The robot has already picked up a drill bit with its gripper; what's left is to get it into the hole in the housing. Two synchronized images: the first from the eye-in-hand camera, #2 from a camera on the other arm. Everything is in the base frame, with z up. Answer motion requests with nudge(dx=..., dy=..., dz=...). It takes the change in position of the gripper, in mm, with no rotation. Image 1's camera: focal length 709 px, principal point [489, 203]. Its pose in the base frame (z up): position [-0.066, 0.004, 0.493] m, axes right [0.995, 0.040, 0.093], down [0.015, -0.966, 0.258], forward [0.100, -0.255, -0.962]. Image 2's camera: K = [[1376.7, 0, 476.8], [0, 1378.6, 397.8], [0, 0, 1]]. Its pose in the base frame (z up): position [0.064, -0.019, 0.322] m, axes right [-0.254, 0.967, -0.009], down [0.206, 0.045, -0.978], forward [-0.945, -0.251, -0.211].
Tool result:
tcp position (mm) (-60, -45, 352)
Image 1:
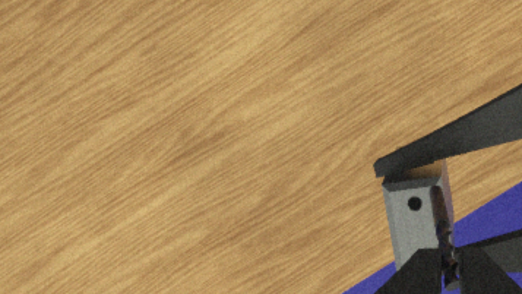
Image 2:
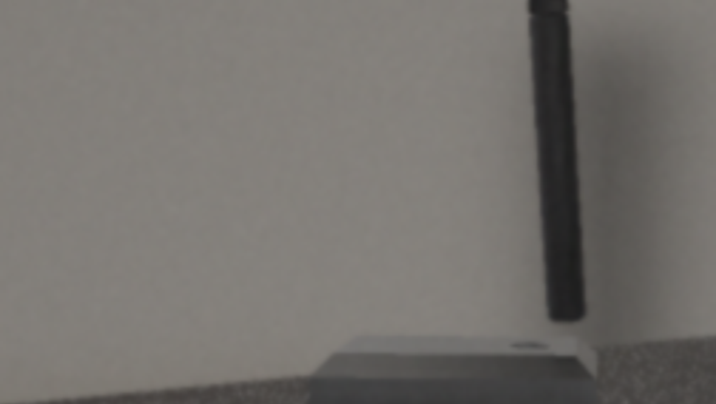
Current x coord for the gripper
-60 mm

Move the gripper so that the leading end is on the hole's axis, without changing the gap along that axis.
nudge(dx=-6, dy=-5, dz=0)
